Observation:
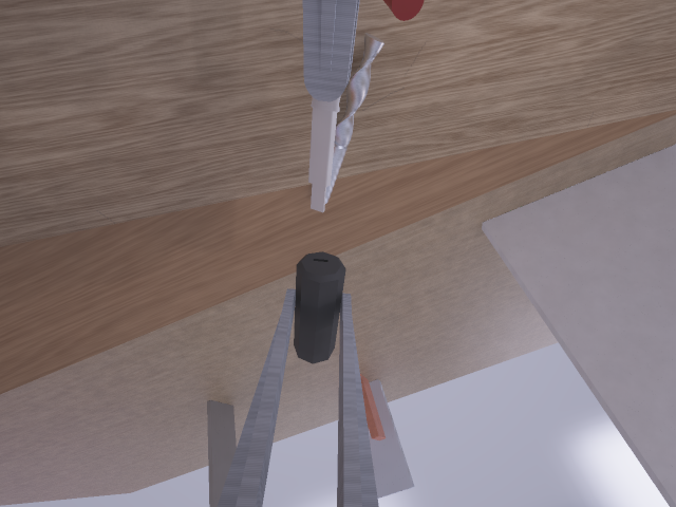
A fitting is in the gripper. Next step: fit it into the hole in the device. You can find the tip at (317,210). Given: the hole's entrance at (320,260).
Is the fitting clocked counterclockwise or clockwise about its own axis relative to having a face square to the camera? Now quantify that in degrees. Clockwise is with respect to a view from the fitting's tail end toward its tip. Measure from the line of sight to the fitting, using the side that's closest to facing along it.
Can't tell exactly from this view: probably between 41° clockwise and 9° clockwise. A closer look or another angle would help.
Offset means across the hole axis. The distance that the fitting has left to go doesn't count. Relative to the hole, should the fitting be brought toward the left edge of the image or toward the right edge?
It should be brought toward the right edge.
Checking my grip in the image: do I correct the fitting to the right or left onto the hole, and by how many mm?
Right, 3 mm
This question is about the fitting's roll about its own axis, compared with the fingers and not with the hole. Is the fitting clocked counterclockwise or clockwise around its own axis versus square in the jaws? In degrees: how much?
Can't tell exactly from this view: somewhere between 28° clockwise and 4° counterclockwise. A closer look or another angle would help.
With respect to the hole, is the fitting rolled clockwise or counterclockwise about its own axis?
Clockwise
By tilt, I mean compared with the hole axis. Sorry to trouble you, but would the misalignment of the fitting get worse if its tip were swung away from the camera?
No
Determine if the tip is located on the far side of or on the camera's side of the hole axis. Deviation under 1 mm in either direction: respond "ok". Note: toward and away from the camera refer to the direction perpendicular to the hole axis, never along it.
Camera's side
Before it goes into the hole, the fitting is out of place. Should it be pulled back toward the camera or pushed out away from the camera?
Pushed out
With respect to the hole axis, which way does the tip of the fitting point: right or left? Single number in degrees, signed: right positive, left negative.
0
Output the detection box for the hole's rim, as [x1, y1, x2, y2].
[313, 258, 327, 262]
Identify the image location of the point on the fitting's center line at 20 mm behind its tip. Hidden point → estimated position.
(321,160)
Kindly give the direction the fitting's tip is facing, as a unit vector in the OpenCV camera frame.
[-0.10, 0.84, 0.53]
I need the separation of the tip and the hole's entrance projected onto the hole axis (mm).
26
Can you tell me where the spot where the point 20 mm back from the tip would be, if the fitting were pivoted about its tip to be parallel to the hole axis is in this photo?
(320,161)
